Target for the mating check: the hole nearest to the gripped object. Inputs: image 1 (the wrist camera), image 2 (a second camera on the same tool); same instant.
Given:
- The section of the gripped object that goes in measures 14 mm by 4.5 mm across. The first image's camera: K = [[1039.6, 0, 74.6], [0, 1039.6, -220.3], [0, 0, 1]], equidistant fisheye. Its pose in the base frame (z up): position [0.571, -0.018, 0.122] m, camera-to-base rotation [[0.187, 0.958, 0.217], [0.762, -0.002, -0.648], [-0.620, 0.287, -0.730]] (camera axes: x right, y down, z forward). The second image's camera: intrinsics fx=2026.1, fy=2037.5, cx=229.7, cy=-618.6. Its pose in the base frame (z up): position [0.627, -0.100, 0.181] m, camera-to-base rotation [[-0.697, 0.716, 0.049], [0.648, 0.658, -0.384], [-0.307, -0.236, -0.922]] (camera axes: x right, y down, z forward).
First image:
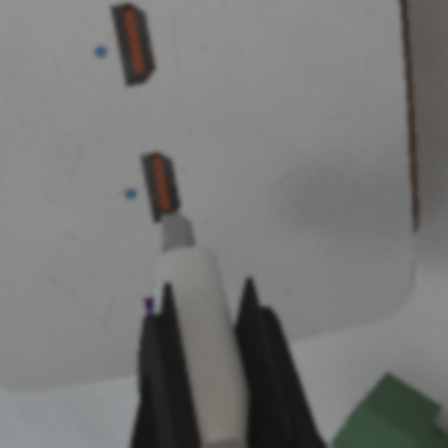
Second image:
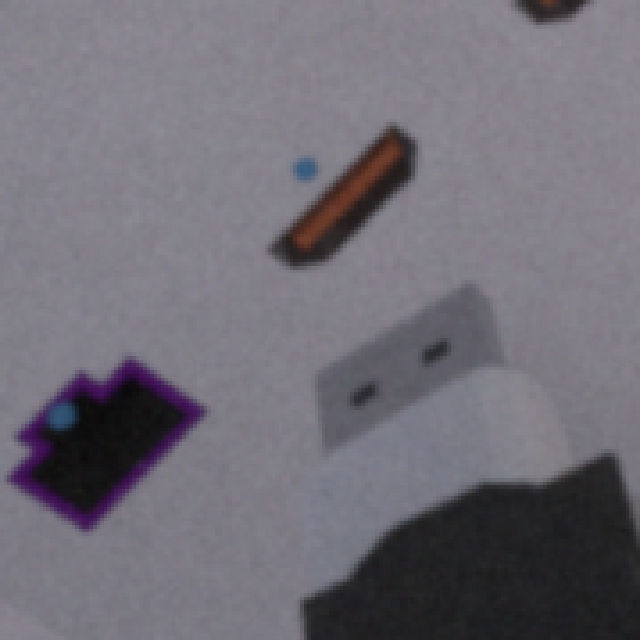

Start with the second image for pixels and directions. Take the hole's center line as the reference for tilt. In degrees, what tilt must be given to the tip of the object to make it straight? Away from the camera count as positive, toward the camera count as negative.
+4°
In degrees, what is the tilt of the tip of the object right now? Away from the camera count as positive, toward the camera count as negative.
-4°
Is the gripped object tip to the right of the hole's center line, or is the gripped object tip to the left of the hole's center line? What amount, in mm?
right, 0.1 mm
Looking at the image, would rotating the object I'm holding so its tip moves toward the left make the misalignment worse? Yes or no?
No
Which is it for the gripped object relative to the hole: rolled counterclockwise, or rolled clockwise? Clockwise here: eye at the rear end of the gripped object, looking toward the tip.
clockwise
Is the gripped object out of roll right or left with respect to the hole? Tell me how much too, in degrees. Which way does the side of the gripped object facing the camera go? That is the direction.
right, 7°
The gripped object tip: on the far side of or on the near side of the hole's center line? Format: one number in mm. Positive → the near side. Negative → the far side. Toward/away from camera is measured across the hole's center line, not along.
-0.2
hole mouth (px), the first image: (162, 187)
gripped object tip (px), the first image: (175, 242)
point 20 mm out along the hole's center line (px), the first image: (177, 259)
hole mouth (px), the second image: (350, 203)
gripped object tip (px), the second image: (408, 342)
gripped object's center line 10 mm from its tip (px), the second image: (430, 461)
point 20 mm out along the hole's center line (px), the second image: (423, 385)
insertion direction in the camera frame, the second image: [-0.21, -0.26, 0.94]
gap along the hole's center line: 15.6 mm
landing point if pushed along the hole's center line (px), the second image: (352, 204)
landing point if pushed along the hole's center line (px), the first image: (163, 186)
